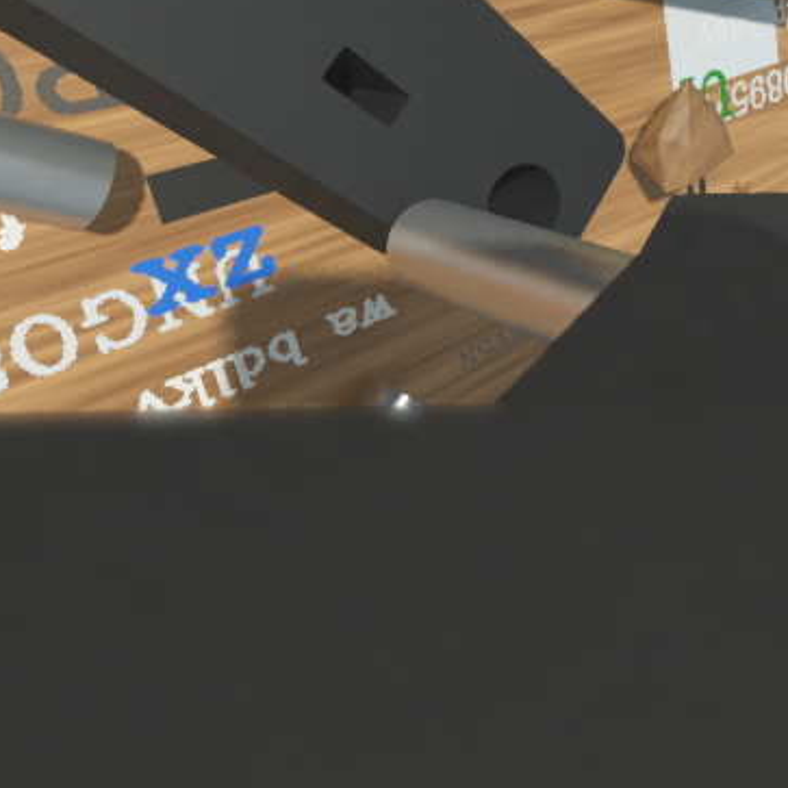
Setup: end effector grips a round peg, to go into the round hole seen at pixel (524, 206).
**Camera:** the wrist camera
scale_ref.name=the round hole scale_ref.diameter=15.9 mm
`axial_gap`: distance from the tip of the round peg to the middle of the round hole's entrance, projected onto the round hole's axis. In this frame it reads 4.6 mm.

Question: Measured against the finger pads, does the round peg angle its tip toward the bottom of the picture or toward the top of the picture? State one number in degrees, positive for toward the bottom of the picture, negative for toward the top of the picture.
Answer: 0.0
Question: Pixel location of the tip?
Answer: (431, 244)
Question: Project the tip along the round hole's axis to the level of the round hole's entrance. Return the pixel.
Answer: (416, 239)
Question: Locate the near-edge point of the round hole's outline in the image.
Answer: (489, 194)
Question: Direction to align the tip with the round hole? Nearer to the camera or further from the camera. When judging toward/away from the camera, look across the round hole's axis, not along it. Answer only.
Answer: Further
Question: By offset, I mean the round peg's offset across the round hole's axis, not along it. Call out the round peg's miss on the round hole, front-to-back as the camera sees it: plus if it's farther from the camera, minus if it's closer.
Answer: -18.5 mm
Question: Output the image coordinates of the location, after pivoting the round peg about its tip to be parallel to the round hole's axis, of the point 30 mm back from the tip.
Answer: (548, 285)
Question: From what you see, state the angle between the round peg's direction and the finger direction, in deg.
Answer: 51.3°
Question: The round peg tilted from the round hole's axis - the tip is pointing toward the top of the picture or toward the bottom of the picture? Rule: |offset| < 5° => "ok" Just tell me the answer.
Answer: ok
